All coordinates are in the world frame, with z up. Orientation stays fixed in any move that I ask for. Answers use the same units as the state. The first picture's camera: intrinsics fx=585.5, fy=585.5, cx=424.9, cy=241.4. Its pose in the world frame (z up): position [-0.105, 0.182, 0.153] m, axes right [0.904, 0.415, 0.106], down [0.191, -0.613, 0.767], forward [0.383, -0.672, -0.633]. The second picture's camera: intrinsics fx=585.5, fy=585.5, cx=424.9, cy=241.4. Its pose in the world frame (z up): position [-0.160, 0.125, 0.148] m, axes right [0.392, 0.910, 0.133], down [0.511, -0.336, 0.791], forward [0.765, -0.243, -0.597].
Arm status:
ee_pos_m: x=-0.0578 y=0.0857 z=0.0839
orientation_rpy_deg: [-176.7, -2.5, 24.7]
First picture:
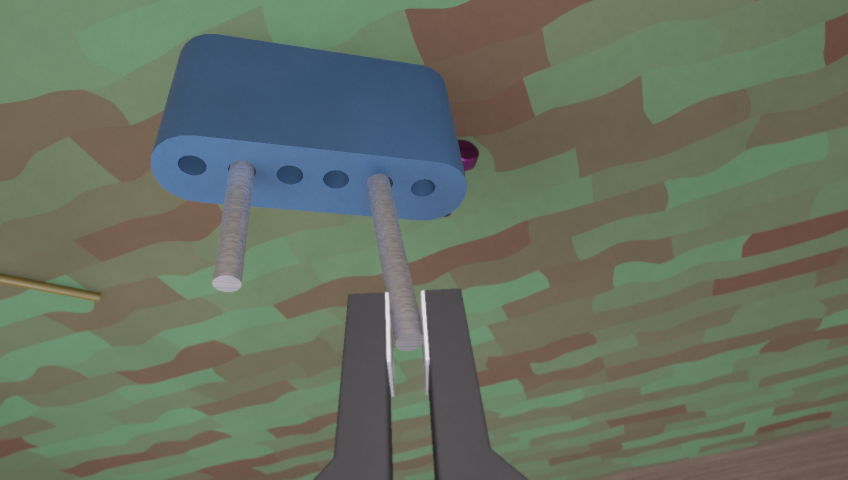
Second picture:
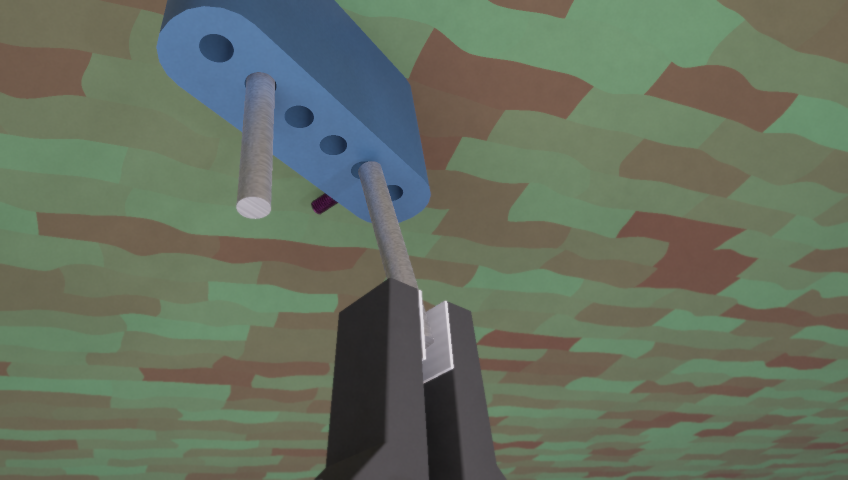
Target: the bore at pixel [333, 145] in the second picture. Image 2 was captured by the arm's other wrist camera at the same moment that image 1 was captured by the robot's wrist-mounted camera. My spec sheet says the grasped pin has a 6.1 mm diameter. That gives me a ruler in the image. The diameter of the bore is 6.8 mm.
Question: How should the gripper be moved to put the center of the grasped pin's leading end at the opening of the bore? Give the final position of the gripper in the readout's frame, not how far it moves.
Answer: x=-0.0678 y=0.0809 z=0.0813
